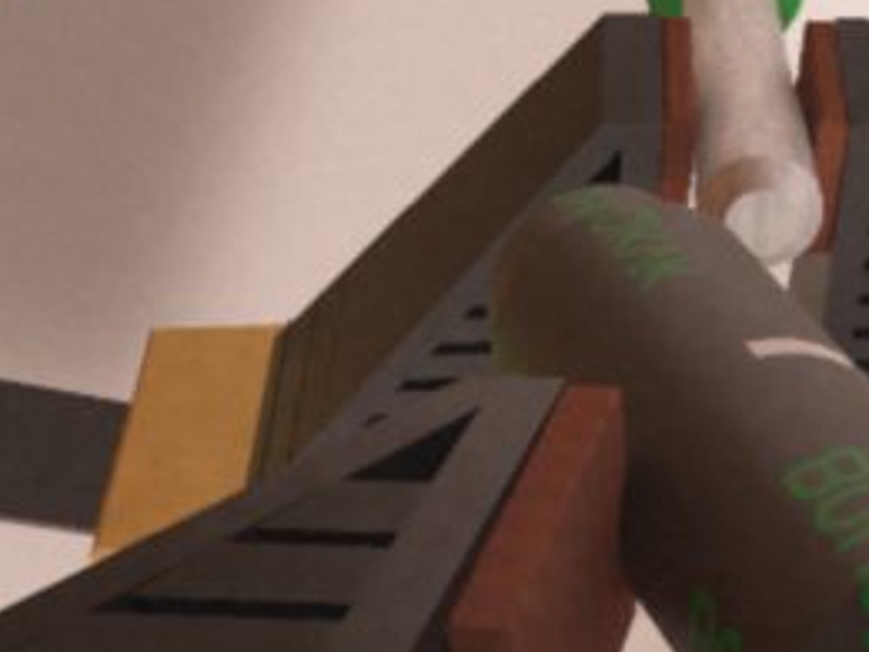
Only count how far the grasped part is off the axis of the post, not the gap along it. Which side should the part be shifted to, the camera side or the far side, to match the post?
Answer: The far side, 1 mm.
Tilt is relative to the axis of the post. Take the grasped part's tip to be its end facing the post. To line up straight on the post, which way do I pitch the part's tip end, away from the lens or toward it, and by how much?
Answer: Toward the lens, 6°
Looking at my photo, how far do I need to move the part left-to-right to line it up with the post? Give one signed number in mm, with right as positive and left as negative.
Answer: +11 mm
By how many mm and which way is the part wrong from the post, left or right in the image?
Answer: 11 mm left
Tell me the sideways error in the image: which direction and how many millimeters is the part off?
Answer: Left, 11 mm
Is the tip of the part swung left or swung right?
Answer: It's swung left.
